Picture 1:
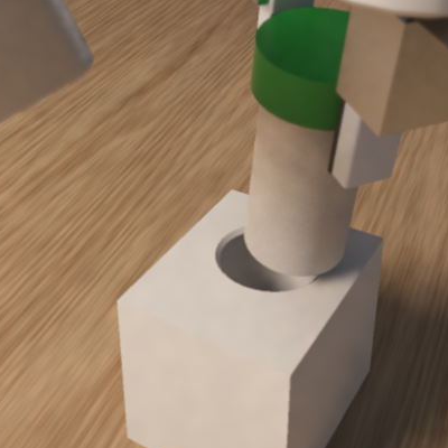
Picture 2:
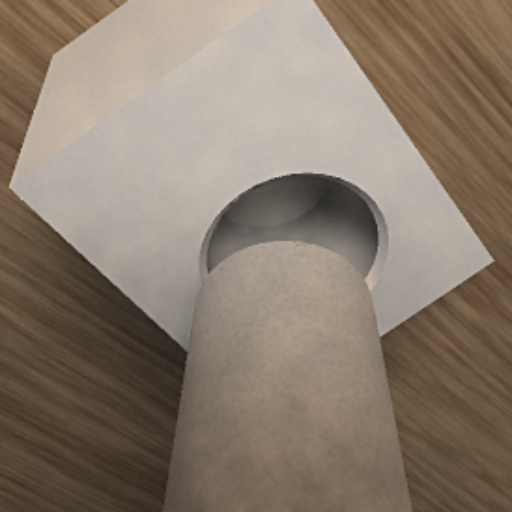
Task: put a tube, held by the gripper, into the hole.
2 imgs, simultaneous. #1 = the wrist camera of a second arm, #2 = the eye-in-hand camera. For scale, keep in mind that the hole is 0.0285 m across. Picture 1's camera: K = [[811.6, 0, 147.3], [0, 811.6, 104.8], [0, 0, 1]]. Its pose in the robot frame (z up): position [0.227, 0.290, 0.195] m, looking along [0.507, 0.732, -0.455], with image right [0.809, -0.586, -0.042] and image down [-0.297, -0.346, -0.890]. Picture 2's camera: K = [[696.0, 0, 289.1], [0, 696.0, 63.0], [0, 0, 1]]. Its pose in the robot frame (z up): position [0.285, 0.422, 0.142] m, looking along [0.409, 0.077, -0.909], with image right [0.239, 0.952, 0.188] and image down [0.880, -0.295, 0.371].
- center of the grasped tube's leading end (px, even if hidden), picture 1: [293, 241]
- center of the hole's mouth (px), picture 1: [270, 255]
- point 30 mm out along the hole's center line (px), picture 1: [273, 164]
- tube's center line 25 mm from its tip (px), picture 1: [305, 173]
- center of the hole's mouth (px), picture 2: [296, 257]
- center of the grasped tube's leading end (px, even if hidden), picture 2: [284, 311]
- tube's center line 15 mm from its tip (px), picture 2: [285, 387]
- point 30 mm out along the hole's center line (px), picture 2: [344, 411]
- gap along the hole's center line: 5.3 mm
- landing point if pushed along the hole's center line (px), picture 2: [278, 288]
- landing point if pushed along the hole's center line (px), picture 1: [293, 256]
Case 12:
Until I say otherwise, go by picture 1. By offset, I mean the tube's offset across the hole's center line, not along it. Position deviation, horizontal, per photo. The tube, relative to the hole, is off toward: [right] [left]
Right
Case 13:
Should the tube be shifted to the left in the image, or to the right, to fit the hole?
It should be shifted to the left.
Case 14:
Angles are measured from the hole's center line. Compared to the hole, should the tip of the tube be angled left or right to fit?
Right.
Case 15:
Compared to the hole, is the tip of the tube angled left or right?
Left.
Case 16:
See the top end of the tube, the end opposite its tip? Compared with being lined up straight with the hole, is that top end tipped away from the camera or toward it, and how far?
Toward the camera, 9 degrees.
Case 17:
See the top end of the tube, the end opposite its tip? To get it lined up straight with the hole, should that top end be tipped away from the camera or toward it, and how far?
Away from the camera, 9 degrees.
